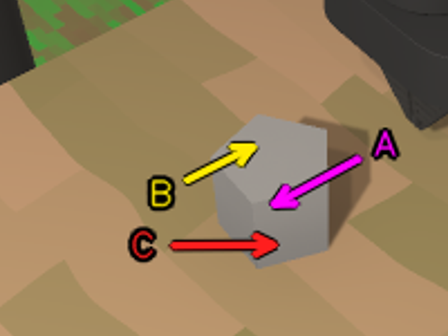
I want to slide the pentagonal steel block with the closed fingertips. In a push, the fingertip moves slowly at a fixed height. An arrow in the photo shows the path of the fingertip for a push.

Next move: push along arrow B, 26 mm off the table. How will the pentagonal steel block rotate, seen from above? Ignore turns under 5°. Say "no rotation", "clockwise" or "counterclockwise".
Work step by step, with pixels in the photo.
The push goes from (187, 180) to (252, 147).
In the photo, it goes mostly right.
The center of mass is at (277, 191). Projected to the push's height, it's at (276, 180).
The push's line passes above the center of mass.
Pushing right, above the center of mass, turns it clockwise.
Answer: clockwise
